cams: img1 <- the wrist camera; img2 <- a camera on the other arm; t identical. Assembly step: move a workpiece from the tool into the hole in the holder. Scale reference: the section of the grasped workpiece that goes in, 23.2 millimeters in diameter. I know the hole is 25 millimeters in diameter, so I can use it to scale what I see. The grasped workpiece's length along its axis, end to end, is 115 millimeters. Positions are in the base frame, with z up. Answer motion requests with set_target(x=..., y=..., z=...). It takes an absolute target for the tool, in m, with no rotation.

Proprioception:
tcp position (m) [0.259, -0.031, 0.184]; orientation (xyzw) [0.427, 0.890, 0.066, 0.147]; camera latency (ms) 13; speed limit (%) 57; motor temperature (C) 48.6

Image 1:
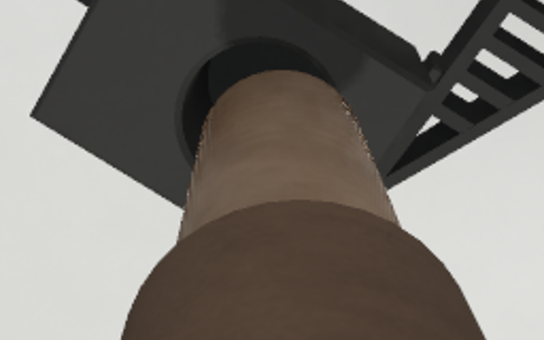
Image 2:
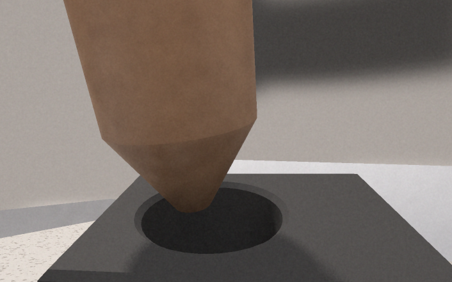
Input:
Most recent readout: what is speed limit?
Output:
57%

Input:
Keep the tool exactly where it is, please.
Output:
set_target(x=0.259, y=-0.031, z=0.184)
